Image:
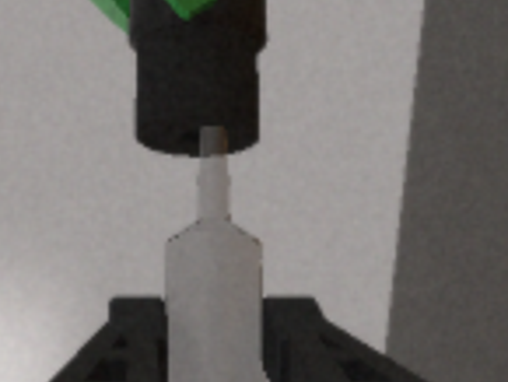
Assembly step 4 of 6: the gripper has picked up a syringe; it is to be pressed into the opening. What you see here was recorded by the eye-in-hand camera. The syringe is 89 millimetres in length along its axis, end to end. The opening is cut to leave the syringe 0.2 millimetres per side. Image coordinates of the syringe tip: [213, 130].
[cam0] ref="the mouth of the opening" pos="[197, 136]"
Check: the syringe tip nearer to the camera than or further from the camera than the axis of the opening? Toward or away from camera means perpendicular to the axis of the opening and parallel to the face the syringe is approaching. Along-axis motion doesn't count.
nearer
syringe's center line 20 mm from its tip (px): [213, 268]
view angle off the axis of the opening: 70 deg
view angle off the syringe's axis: 70 deg
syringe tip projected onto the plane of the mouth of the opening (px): [213, 118]
